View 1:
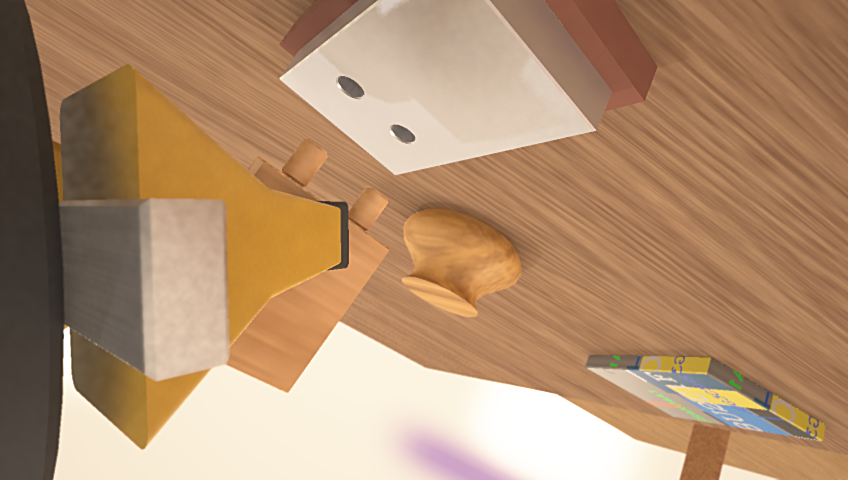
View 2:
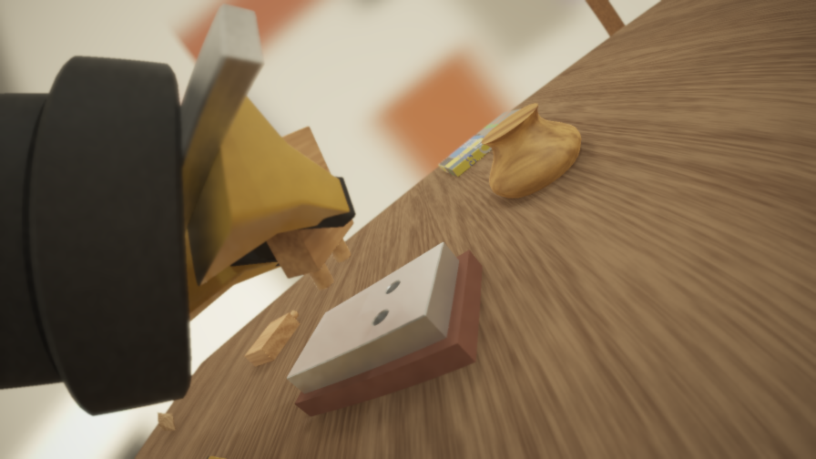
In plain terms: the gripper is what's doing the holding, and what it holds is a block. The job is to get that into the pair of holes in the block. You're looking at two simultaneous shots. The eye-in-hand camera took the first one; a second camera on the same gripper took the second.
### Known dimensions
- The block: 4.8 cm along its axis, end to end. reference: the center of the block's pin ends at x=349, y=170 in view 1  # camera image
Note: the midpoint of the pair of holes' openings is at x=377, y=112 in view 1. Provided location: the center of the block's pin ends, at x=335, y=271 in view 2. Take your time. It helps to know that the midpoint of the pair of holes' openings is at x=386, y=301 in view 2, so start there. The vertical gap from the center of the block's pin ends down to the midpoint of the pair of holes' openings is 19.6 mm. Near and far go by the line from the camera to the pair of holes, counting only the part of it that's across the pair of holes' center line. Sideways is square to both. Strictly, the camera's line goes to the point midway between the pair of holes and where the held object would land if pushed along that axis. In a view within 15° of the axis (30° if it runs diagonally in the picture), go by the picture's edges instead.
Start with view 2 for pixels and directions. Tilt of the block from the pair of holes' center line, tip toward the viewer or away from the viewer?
Away

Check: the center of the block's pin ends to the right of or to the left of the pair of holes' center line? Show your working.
Tip at x=335, y=271, pair of holes at x=386, y=301
Gap along the axis ≈ 19.6 mm
Pushed straight in, it lands at x=372, y=310
Its miss has a component of 16.2 px to the left
Scale that way ≈ 2.79 px/mm
Offset = 16.2 / 2.79 = 5.8 mm
=> Left

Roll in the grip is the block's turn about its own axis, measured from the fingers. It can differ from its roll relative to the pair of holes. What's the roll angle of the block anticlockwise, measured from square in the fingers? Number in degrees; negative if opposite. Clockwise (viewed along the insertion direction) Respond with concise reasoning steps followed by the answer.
Across its tip, its midline runs from x=328, y=273 to x=342, y=269
Square in the fingers, that would run from x=329, y=271 to x=341, y=270
So it's rolled about 15° anticlockwise
=> 15

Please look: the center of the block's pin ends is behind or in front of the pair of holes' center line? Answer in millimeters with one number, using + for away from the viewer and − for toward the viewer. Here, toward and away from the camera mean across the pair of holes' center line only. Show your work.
View 2: tip at x=335, y=271, pair of holes at x=386, y=301
View 1: tip at x=349, y=170, pair of holes at x=377, y=112
Let g be the gap along the axis, d the offset away from view 2's camera, and s the offset to the right in view 2
s ≈ -5.8 mm
In view 2 it looks 19.6 mm out along the axis: 0.94 g + 0.34 d + 0.01 s = 19.6
In view 1 it looks 1.2 mm across the axis (right is positive): 0.94 d + 0.35 s = 1.2
Solving: g = 19.7 mm, d = 3.4 mm
=> 3.4

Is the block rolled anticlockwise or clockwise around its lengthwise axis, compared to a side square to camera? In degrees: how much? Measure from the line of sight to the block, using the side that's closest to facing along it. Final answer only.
Clockwise, 34°

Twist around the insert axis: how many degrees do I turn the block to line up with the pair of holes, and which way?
2°, clockwise
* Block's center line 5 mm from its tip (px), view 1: x=335, y=188
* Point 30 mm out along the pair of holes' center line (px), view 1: x=317, y=212
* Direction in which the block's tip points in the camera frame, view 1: [0.58, -0.82, 0.05]
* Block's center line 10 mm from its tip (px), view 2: x=322, y=246
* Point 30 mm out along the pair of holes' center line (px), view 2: x=328, y=238
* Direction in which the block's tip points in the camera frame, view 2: [0.37, 0.86, 0.35]
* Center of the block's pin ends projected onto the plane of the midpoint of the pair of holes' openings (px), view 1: x=388, y=103
